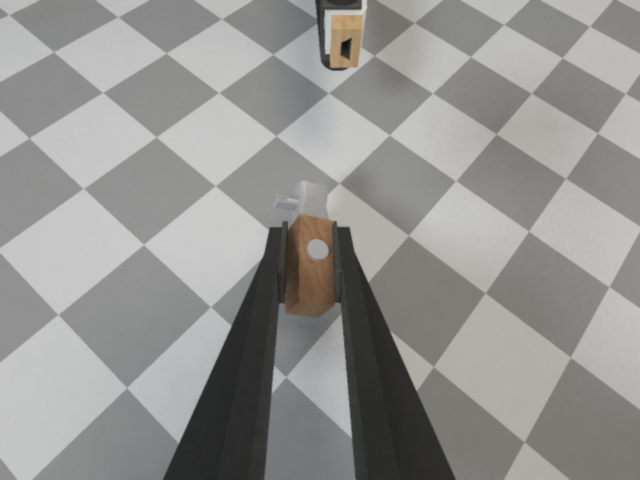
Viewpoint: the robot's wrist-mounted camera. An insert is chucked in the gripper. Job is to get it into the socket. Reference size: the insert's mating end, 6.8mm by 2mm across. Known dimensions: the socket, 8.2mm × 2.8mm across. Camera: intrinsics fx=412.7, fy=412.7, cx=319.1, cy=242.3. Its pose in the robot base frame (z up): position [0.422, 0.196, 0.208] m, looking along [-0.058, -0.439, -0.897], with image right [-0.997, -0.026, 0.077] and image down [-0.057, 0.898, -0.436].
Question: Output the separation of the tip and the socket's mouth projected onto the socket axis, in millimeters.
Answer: 30 mm

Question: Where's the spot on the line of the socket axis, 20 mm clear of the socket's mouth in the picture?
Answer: [348, 99]

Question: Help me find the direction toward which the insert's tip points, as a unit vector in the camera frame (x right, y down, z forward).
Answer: [-0.01, -0.88, 0.47]

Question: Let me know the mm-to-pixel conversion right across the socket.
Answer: 3.1

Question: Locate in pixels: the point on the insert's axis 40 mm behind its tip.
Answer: [309, 285]

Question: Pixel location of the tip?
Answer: [309, 182]

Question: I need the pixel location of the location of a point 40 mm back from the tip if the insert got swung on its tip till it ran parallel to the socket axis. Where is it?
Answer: [309, 289]

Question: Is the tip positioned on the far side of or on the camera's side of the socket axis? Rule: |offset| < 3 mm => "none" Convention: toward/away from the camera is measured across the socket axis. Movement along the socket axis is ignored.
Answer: Far side

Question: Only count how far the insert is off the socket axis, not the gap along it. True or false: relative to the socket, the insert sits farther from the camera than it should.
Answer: True

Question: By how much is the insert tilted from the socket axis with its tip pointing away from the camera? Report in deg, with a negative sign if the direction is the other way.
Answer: 5.7

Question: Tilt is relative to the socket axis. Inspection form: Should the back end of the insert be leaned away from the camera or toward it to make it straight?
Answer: The back end should be leaned 5.7° away from the camera.

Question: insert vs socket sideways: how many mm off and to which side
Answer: 13 mm, left

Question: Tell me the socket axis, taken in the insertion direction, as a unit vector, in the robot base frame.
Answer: [0.04, -1.00, 0.06]

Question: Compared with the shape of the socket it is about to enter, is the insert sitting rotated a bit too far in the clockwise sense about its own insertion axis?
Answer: Yes

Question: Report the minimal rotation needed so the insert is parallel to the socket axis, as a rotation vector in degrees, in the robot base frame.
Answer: [-6, 0, 0]

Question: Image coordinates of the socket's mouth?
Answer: [345, 49]

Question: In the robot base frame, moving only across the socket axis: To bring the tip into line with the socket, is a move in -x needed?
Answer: Yes

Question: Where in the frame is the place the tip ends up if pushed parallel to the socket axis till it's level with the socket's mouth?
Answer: [308, 115]
